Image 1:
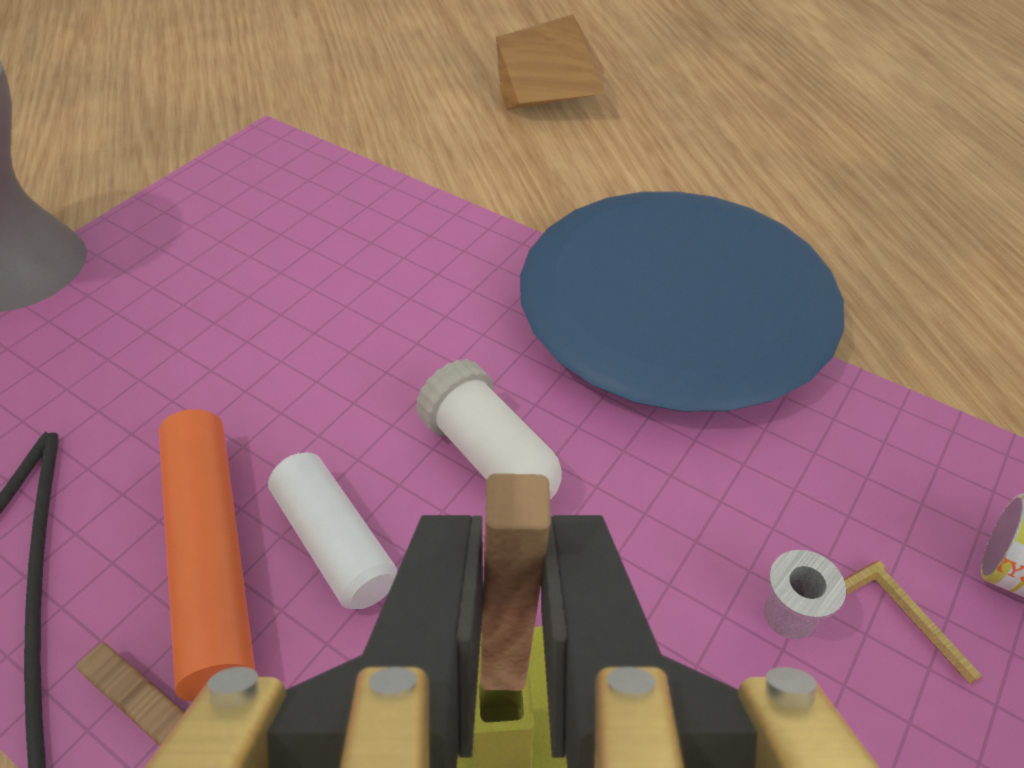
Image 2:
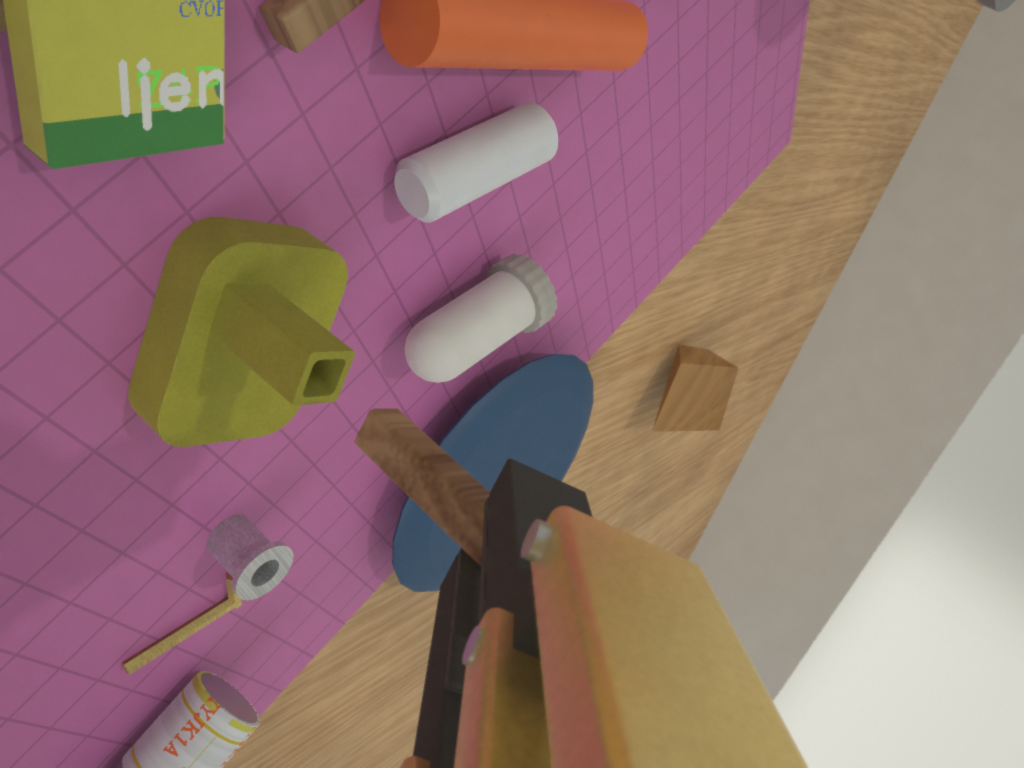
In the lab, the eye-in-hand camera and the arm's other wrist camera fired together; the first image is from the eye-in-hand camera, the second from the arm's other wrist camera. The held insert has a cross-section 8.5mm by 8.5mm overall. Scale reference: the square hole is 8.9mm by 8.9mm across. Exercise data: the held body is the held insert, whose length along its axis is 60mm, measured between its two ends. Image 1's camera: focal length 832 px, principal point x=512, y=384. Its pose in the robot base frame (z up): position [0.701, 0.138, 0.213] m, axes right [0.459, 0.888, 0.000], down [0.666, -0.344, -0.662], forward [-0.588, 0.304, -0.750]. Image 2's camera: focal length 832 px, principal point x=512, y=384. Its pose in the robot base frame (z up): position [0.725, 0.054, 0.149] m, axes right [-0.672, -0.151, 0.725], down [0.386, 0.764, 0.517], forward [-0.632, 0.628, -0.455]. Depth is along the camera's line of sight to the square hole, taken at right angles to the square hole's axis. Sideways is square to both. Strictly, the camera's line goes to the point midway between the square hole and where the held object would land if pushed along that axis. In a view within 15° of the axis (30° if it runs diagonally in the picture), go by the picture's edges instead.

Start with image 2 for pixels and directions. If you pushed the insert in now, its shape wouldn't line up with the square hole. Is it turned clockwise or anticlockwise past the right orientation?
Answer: It's turned clockwise past it.
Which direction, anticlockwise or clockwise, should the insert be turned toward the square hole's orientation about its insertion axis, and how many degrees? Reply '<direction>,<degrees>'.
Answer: anticlockwise,4
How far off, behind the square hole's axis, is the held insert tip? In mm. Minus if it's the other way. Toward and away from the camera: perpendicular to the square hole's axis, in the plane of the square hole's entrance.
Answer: 0
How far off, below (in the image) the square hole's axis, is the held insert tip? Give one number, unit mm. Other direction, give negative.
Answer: 1
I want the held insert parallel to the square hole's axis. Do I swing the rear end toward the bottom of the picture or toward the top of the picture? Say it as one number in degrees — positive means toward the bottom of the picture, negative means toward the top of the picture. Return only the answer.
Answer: -3
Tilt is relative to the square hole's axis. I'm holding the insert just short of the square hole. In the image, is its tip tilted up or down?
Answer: Up
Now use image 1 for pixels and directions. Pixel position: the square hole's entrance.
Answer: x=501, y=699
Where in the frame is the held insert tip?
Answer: x=503, y=667
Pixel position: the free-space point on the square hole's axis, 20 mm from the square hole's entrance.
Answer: x=500, y=658
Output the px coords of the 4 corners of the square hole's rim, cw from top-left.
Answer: x=478, y=679, x=521, y=676, x=524, y=719, x=480, y=723
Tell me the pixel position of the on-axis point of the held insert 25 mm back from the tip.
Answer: x=508, y=611
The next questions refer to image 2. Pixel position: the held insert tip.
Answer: x=375, y=425
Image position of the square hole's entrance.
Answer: x=324, y=378
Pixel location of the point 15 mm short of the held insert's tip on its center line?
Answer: x=425, y=471
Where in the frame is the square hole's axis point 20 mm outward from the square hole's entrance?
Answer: x=388, y=431
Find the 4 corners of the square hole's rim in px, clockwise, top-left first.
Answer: x=315, y=360, x=347, y=358, x=333, y=395, x=300, y=398
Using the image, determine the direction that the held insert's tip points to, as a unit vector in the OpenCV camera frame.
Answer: [-0.69, -0.55, 0.47]
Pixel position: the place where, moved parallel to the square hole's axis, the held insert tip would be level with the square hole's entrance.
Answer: x=321, y=380
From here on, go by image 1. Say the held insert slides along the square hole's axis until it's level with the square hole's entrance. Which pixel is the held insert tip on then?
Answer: x=503, y=702
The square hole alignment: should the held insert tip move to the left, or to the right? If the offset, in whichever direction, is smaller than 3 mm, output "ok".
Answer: ok
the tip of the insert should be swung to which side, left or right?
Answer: right
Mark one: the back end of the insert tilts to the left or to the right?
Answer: right
